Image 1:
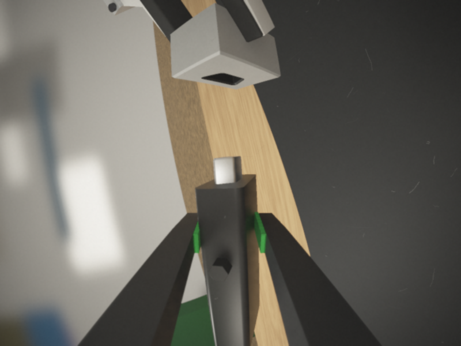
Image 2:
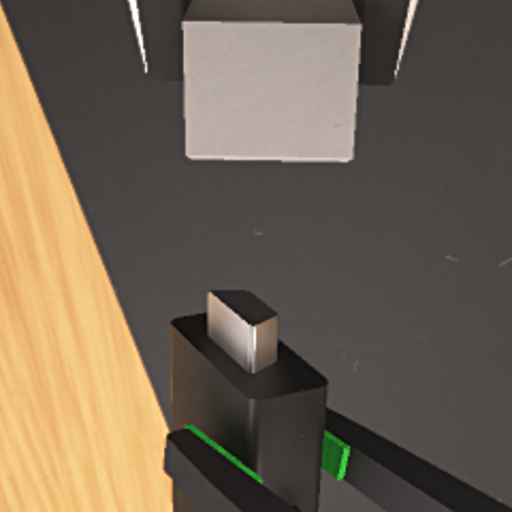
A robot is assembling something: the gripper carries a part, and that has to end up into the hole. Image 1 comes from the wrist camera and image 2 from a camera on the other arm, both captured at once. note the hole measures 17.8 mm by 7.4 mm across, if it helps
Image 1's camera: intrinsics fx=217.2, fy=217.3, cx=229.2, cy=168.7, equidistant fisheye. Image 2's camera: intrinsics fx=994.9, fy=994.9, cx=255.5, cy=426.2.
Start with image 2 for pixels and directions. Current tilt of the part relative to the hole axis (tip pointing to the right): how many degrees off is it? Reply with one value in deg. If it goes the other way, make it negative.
1
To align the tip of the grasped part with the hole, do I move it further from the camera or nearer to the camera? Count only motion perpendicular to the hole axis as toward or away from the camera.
Further
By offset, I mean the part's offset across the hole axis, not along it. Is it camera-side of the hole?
Yes.
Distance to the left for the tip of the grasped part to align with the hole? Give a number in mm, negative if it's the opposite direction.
-0.1
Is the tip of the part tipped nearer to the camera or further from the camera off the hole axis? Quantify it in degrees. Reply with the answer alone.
Further, 2°
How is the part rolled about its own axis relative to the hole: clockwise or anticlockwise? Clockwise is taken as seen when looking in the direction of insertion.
Clockwise
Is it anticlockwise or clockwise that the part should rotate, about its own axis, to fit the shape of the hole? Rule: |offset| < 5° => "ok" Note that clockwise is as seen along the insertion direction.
Anticlockwise
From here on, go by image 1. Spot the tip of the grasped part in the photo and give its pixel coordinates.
[229, 156]
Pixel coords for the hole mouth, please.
[226, 79]
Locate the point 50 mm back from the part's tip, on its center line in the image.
[236, 277]
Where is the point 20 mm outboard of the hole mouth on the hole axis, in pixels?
[231, 130]
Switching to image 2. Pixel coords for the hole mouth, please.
[248, 125]
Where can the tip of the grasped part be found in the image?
[246, 305]
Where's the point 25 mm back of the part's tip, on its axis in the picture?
[242, 431]
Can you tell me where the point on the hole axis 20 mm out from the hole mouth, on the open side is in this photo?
[247, 245]
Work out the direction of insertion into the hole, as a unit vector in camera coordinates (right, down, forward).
[0.01, -0.85, -0.53]
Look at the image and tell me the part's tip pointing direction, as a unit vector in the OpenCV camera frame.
[0.03, -0.87, -0.50]
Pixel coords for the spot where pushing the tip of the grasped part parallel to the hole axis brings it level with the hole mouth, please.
[248, 129]
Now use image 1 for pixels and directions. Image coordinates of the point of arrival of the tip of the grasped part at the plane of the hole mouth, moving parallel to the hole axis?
[221, 77]
